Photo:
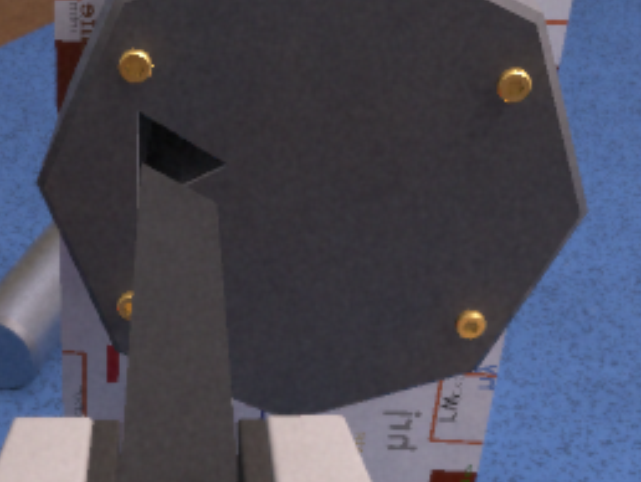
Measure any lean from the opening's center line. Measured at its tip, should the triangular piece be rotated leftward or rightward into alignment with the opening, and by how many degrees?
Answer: Rightward, 2°
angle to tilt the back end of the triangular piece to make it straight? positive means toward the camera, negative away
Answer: -5°
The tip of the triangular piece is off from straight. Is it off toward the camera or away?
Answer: away
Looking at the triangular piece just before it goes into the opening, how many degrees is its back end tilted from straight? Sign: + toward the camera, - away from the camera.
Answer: +5°
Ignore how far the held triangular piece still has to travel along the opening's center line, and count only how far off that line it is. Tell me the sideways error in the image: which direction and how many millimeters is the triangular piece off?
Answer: Right, 0.6 mm
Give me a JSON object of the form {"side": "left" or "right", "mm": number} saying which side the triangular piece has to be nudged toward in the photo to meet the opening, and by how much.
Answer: {"side": "left", "mm": 0.6}
